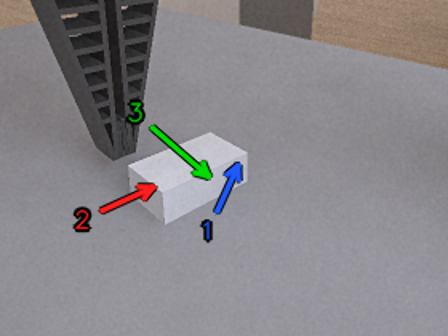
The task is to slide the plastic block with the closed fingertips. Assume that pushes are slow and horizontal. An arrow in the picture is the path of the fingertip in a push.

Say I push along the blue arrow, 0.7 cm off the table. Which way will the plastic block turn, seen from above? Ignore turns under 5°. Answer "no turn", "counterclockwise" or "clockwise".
counterclockwise

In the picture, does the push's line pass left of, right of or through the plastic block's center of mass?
Right of it

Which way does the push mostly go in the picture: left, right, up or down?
up
